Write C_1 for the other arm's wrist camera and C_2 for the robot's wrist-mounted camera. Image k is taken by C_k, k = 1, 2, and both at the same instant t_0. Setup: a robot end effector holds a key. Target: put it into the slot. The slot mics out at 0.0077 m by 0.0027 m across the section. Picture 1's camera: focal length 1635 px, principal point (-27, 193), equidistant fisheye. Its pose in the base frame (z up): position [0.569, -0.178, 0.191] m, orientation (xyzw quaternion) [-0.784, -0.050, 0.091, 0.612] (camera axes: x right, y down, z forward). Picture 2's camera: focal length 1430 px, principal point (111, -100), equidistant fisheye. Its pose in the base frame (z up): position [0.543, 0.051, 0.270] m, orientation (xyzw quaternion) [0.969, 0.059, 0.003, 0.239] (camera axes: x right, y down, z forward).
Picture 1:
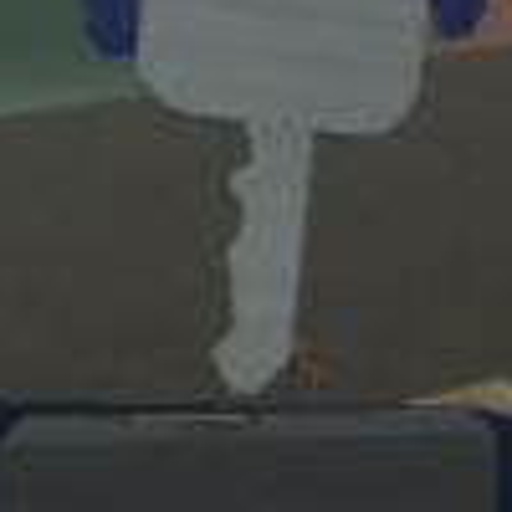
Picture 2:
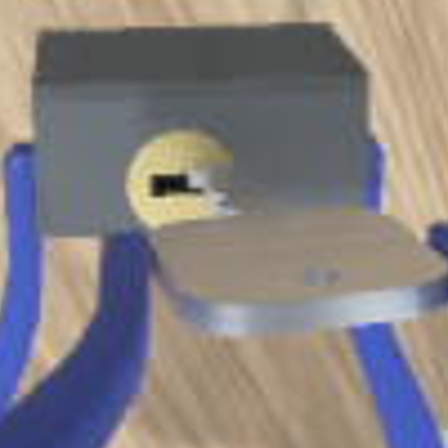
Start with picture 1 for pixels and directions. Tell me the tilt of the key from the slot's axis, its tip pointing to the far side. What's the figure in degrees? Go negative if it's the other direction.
-3
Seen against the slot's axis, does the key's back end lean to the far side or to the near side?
far side
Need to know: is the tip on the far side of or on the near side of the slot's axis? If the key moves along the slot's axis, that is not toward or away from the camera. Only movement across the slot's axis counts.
far side
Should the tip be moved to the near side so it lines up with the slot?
yes
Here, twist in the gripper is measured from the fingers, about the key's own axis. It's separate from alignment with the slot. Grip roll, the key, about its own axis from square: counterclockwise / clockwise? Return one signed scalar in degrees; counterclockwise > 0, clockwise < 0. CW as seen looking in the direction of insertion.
0
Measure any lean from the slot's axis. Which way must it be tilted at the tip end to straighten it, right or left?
right
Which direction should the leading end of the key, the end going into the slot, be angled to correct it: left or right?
right
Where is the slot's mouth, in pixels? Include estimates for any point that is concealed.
(211, 417)
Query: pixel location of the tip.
(242, 392)
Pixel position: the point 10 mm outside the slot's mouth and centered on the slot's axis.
(209, 295)
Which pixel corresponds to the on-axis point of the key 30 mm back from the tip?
(280, 45)
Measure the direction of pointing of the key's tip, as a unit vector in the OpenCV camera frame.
[-0.13, 0.98, -0.15]
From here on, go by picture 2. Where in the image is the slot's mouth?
(182, 184)
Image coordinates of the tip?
(207, 168)
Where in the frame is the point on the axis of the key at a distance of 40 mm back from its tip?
(309, 284)
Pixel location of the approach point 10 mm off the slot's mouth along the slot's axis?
(188, 213)
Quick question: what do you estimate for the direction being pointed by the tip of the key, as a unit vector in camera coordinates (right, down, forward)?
[-0.16, -0.08, 0.98]
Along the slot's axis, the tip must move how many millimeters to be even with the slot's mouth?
2.0 mm
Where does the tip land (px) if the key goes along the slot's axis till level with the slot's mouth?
(206, 163)
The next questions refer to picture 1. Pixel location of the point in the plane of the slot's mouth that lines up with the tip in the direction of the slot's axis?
(242, 416)
